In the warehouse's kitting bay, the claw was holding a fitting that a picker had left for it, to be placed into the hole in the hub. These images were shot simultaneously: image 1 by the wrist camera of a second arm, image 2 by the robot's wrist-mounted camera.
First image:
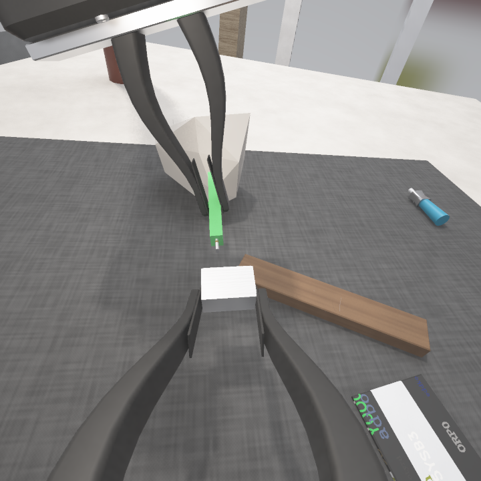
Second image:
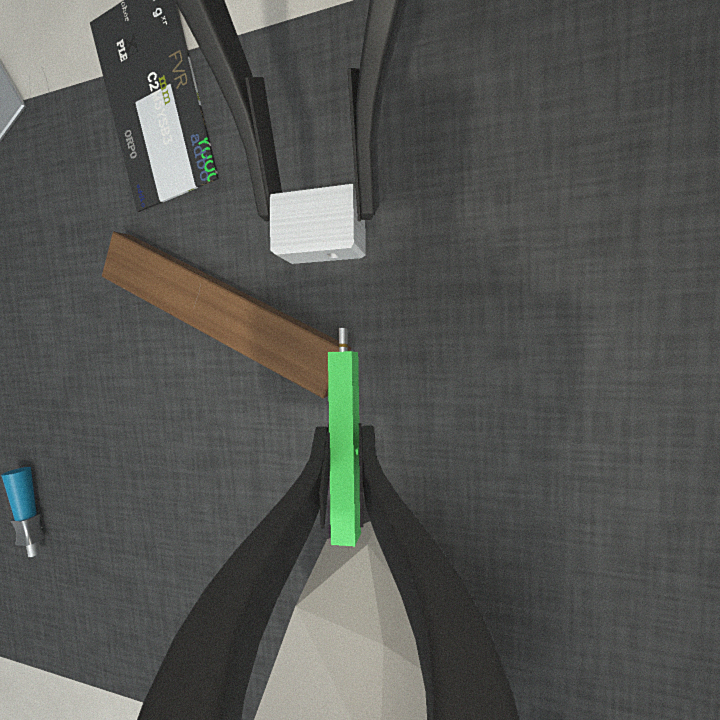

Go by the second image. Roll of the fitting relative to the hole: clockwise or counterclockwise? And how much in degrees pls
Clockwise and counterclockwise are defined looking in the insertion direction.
Can't tell exactly from this view: probably between 12 deg clockwise and 20 deg counterclockwise. I'd look again from closer, or from another side.
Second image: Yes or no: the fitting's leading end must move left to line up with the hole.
Yes
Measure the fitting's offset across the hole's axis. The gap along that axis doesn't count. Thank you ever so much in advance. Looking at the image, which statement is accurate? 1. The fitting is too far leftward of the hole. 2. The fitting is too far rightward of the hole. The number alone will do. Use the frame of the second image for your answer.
2
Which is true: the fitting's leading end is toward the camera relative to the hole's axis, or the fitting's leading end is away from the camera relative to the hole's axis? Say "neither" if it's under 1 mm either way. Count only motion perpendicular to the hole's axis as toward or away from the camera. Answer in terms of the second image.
Away
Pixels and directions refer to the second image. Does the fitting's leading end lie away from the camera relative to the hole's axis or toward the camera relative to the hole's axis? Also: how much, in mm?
Away, 8 mm
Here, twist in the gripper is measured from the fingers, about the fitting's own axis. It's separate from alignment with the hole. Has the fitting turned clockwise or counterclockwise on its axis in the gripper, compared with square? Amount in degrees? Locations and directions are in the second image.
Unclear from this view: somewhere between 10 deg clockwise and 23 deg counterclockwise. A closer look or another angle would help.
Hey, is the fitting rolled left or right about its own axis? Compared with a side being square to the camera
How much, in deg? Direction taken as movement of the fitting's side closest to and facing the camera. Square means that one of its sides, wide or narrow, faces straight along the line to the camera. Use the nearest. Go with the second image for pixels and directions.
Unclear from this view: probably between 17 deg left and 15 deg right. A closer look or another angle would help.
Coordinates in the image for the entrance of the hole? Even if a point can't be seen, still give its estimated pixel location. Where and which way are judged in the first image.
(219, 273)
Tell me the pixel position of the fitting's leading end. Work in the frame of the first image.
(217, 251)
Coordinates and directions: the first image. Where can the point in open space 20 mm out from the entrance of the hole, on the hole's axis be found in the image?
(217, 240)
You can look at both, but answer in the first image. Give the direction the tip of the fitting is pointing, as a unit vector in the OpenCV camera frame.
[0.09, 0.78, -0.61]
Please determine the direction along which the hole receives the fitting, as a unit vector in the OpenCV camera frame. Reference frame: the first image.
[0.09, 0.78, -0.61]
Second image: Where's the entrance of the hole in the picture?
(332, 255)
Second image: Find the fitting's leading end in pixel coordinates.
(343, 328)
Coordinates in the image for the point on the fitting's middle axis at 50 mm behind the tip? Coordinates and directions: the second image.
(345, 499)
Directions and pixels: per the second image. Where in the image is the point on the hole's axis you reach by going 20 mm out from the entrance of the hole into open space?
(333, 328)
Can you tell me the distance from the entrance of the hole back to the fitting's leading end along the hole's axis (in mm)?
19 mm
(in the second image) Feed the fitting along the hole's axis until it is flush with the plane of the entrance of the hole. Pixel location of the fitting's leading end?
(342, 262)
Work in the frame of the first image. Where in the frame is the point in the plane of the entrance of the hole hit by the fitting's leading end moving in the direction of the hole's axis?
(218, 282)
